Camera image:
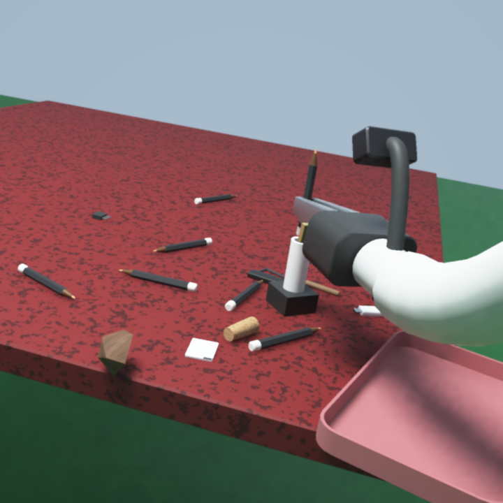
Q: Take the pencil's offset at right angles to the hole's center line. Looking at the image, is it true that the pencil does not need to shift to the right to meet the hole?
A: No
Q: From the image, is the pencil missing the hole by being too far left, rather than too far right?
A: Yes
